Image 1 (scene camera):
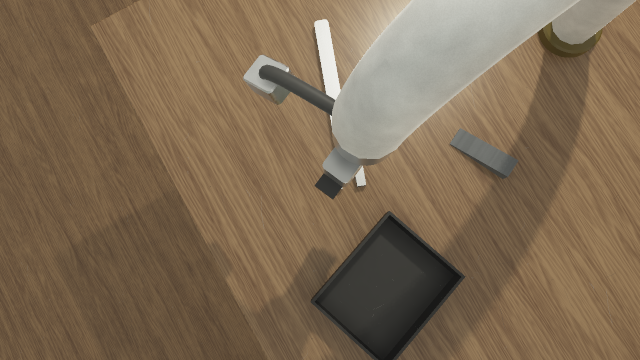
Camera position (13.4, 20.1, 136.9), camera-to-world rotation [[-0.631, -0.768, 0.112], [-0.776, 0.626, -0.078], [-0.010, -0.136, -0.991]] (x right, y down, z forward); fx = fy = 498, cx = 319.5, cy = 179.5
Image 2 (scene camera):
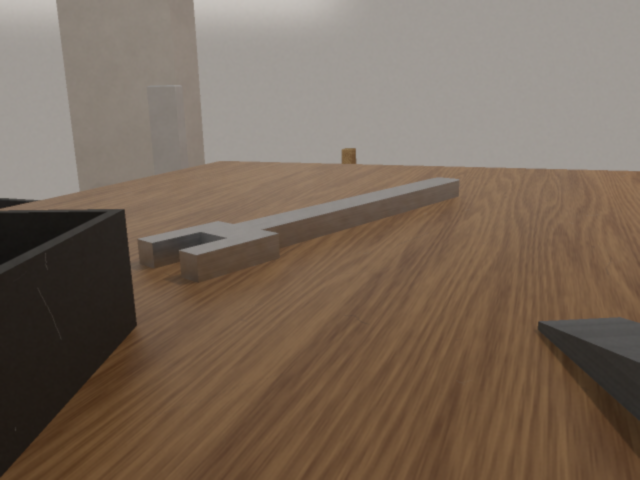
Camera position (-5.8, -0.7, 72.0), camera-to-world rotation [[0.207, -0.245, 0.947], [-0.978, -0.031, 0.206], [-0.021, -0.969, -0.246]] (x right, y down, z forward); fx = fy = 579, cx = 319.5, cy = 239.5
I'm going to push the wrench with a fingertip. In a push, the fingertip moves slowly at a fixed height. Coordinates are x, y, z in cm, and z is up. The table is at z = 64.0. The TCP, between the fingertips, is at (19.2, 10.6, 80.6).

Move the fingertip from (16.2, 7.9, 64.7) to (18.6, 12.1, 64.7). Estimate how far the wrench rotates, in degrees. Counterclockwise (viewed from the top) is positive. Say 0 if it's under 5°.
-13
